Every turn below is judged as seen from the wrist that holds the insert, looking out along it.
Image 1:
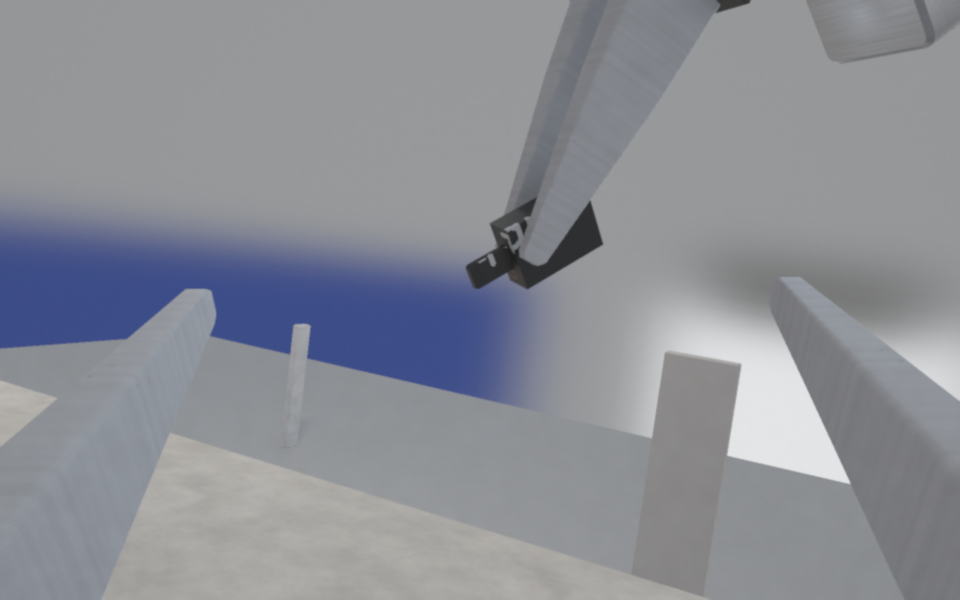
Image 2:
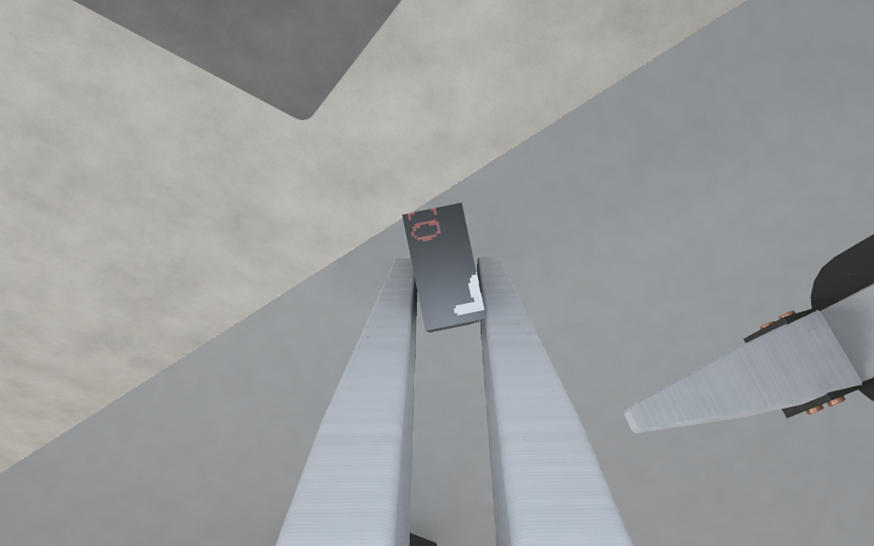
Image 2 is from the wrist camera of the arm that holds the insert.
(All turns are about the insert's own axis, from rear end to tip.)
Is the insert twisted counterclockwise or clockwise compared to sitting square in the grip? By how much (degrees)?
10° counterclockwise

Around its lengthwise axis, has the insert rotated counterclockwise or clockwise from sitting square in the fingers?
Counterclockwise
